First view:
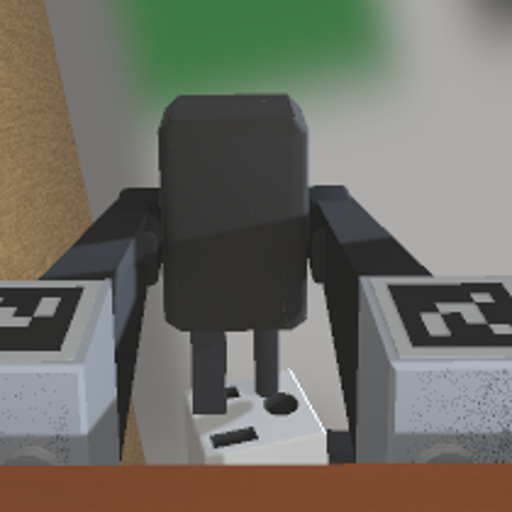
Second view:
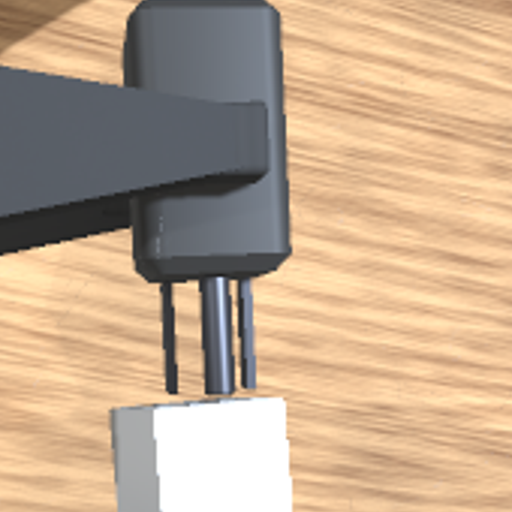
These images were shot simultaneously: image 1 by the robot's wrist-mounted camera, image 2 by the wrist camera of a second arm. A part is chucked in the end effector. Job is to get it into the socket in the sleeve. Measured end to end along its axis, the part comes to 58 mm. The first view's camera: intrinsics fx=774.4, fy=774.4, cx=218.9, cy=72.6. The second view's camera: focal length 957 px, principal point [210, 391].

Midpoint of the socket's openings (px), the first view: [251, 410]
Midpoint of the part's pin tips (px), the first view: [236, 392]
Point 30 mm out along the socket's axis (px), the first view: [243, 266]
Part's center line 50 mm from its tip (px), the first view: [233, 147]
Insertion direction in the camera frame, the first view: [0.06, 0.97, 0.23]
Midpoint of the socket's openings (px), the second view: [192, 402]
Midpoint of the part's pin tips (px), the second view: [215, 393]
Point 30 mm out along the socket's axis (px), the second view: [176, 209]
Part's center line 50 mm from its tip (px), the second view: [198, 72]
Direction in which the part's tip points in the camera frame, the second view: [0.05, 1.00, 0.06]
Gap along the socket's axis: 1 mm
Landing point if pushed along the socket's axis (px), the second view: [215, 400]
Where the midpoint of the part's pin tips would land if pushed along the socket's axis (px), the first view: [236, 397]
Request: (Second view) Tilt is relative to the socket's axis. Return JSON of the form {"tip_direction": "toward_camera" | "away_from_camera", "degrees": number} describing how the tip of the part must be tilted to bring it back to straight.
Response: {"tip_direction": "toward_camera", "degrees": 2}
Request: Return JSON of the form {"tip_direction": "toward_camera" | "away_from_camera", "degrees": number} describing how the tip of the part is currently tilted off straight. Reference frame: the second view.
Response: {"tip_direction": "away_from_camera", "degrees": 2}
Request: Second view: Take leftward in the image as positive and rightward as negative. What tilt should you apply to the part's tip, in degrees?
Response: -2°
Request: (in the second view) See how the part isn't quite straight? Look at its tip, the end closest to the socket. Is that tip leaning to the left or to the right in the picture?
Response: Left
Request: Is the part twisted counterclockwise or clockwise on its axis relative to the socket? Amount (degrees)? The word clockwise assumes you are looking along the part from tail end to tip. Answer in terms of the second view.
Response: Clockwise, 14 degrees
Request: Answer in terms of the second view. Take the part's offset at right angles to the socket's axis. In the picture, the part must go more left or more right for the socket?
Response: More left
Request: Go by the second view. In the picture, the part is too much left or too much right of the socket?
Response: Too much right
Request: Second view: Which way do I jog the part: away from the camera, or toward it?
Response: toward
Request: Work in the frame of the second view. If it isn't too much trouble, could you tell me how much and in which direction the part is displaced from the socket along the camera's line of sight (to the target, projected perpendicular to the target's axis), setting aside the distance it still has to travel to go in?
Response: 3 mm away from the camera
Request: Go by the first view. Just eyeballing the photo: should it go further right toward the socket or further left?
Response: It should go further right.
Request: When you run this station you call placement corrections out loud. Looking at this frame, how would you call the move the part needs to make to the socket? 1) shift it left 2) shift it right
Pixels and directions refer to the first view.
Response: 2
